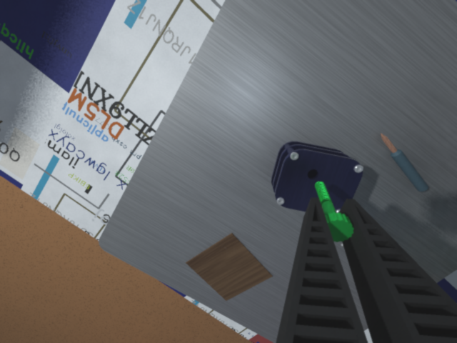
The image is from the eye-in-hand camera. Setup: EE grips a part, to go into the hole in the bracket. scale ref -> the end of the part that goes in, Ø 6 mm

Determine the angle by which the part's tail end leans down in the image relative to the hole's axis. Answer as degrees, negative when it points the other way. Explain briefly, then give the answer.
Tip at (319, 185)
30 mm back along its center line: (331, 215)
If it were straight, that would be at (338, 209)
The difference has a component of 7.5 px down in the image
At about 1.71 px/mm, that's 7.5 / 1.71 = 4.4 mm
Its tail end leans asin(4.4 / 30) = 8° that way, so its tip points up in the image
=> 8
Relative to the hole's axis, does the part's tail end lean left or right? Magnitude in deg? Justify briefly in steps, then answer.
Tip at (319, 185)
30 mm back along its center line: (331, 215)
If it were straight, that would be at (338, 209)
The difference has a component of 5.5 px left
At about 2.0 px/mm, that's 5.5 / 2.0 = 2.8 mm
Its tail end leans asin(2.8 / 30) = 5° that way, so its tip points right
=> 5 degrees left
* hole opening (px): (313, 174)
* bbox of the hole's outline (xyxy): [307, 169, 318, 179]
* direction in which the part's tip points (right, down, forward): [0.17, -0.48, 0.86]
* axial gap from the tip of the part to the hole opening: 14.4 mm
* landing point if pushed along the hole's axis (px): (313, 176)
